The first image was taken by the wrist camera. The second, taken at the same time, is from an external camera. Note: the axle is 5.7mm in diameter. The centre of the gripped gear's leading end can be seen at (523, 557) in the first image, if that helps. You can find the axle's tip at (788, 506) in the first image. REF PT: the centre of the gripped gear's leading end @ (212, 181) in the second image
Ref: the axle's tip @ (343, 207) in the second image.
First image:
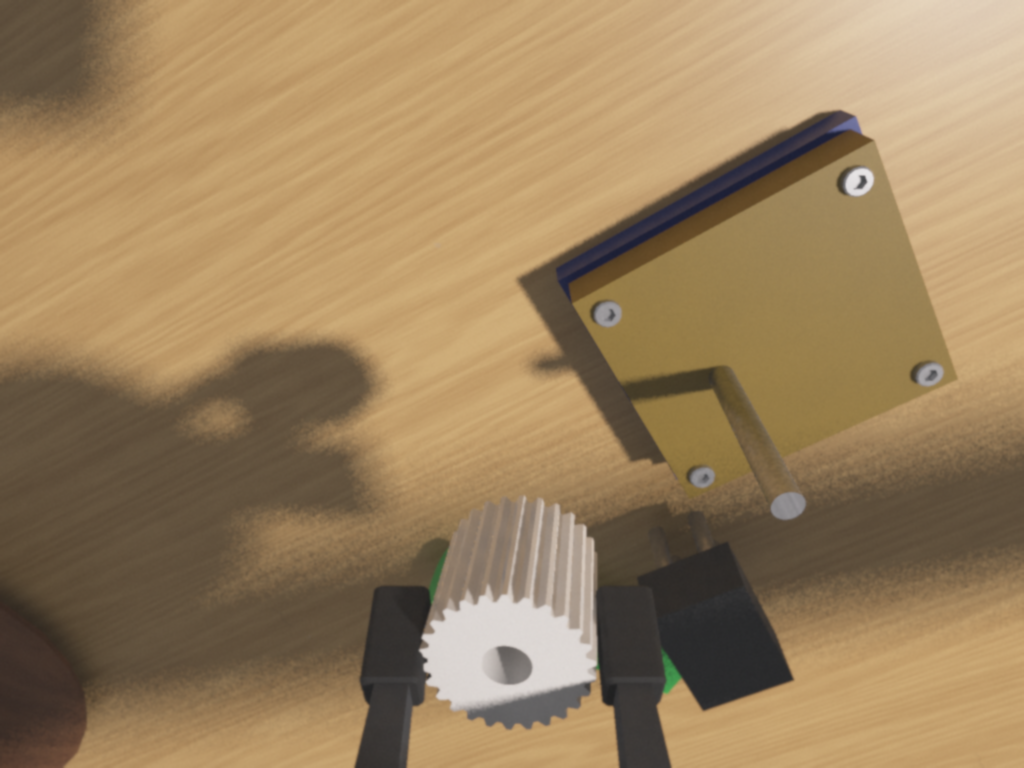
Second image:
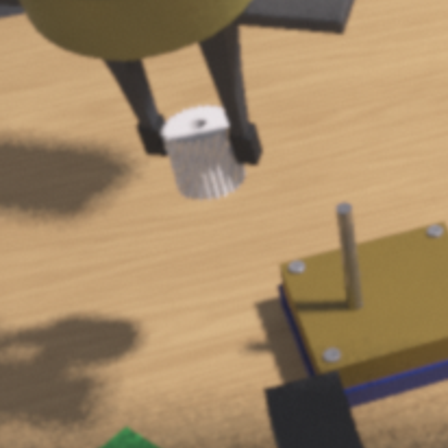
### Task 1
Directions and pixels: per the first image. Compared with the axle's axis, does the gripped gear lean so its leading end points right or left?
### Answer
Right

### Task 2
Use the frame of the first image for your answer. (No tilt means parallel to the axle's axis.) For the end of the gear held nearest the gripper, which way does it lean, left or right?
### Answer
left

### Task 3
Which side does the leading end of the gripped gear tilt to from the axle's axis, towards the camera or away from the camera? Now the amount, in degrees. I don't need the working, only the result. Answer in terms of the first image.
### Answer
5.8 deg away
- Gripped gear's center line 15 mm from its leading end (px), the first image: (513, 623)
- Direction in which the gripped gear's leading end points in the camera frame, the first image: [0.11, -0.41, 0.90]
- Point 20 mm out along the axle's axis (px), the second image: (338, 161)
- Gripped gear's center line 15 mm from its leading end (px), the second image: (202, 144)
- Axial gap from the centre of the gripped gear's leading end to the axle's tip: 9 mm
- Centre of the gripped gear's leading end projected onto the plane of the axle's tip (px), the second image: (215, 201)
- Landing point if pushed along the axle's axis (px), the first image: (522, 521)

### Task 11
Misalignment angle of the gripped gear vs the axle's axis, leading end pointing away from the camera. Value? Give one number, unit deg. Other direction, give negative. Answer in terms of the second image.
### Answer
-6.3

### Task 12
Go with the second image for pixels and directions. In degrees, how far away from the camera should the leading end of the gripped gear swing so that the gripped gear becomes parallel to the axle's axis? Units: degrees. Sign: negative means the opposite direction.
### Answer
6.3

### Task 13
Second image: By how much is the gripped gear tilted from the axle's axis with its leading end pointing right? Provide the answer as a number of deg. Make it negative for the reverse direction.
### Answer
4.0
